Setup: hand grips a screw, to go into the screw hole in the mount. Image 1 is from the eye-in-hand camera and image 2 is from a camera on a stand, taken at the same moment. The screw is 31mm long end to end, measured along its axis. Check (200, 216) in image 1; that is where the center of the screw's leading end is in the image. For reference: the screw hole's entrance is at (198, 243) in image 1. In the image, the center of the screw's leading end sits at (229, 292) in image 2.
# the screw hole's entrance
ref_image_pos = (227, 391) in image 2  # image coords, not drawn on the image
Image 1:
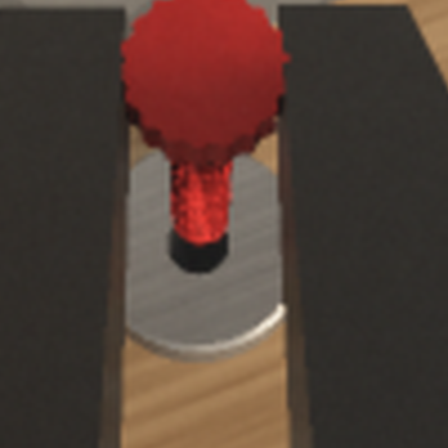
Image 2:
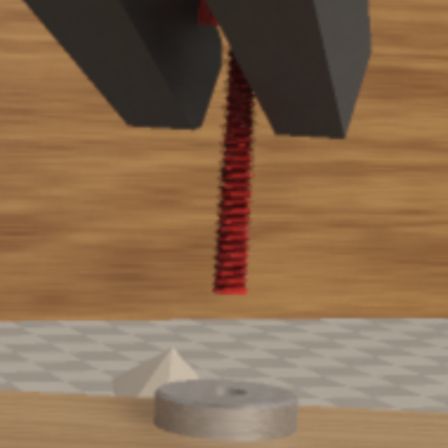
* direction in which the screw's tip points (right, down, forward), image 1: [0.02, 0.37, 0.93]
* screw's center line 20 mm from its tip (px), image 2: (240, 99)
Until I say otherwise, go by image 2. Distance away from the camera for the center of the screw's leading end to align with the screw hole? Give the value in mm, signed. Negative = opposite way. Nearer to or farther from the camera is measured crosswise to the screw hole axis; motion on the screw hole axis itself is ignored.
0.9
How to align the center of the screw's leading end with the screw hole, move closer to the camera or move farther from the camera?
farther
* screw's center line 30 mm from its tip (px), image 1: (204, 72)
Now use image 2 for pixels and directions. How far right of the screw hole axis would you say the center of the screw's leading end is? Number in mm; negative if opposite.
-0.3
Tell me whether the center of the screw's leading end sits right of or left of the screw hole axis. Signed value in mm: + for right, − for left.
-0.3
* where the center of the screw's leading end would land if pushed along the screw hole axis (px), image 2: (223, 393)
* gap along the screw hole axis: 10.8 mm
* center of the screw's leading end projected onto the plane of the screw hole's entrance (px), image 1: (198, 257)
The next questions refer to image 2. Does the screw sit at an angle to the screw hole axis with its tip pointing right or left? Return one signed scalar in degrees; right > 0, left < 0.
0
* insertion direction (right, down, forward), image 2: [-0.05, 0.96, 0.27]
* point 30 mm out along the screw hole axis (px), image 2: (242, 107)
